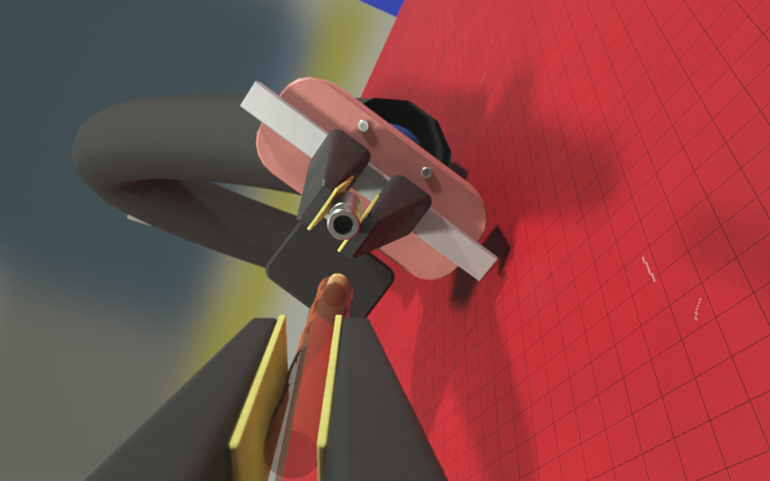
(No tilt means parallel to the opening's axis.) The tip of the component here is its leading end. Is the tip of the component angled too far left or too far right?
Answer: Too far right
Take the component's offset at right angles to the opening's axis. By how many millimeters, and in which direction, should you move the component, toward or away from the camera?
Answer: 5 mm toward the camera
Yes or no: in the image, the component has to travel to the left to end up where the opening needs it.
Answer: Yes
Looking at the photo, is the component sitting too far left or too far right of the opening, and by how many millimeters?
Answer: Too far right, 1 mm
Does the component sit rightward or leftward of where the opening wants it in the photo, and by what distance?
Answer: Rightward, 1 mm
